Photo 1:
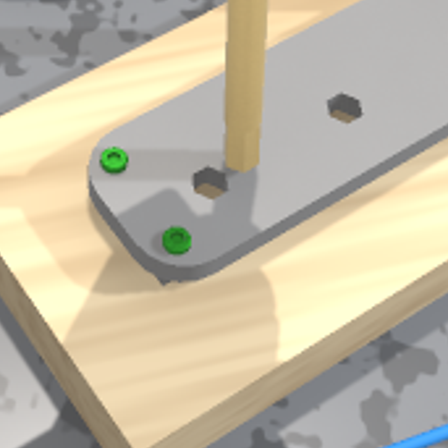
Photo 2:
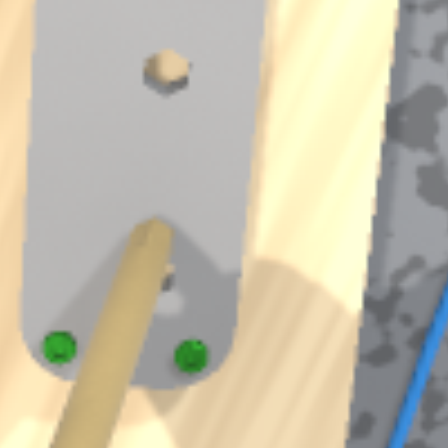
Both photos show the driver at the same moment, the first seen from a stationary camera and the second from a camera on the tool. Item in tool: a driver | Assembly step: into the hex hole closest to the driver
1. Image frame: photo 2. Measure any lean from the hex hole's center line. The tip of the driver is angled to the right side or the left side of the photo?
It is angled to the right side.
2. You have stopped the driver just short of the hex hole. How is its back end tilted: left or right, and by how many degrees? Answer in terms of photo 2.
Left, 7°
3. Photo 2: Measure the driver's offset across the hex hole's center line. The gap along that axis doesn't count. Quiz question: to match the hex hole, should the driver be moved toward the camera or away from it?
Away from it
